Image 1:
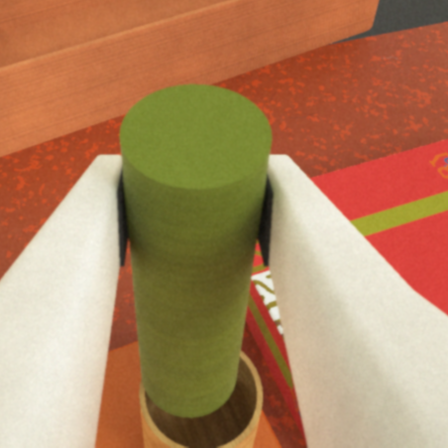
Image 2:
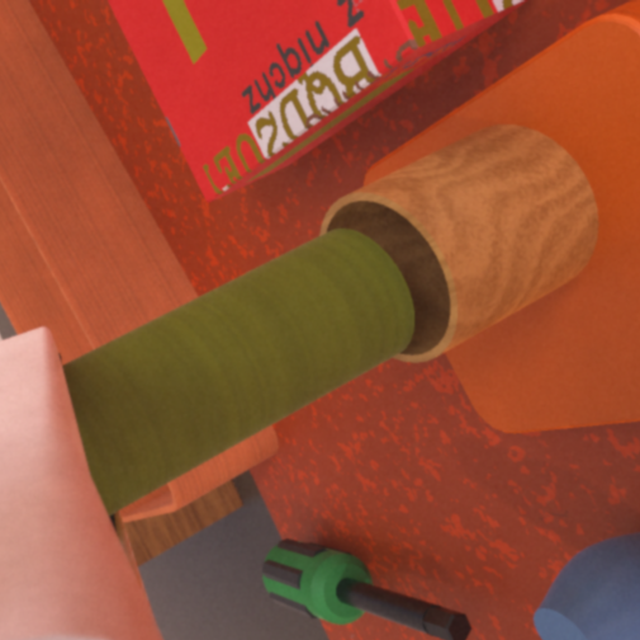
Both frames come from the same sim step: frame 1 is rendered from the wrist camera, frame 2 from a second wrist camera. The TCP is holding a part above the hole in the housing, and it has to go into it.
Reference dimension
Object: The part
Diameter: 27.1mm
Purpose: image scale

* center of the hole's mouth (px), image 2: (382, 279)
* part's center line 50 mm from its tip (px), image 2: (142, 409)
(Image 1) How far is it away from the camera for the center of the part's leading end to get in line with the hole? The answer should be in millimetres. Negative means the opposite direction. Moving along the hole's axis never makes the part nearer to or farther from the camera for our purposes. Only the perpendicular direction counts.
-5.6
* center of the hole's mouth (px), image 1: (200, 391)
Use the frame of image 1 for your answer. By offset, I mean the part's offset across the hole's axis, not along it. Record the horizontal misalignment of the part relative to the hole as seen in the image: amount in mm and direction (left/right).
3.6 mm left
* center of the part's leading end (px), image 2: (360, 293)
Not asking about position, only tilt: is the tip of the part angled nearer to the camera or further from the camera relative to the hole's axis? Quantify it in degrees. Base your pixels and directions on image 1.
0°
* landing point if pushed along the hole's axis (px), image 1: (188, 371)
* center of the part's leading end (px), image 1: (188, 369)
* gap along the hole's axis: 1.0 mm
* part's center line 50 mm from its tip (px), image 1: (191, 266)
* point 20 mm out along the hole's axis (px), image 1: (202, 356)
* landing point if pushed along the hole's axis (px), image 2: (364, 291)
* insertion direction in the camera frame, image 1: [0.00, 0.70, 0.72]
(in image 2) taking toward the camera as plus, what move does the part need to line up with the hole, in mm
+6.7 mm
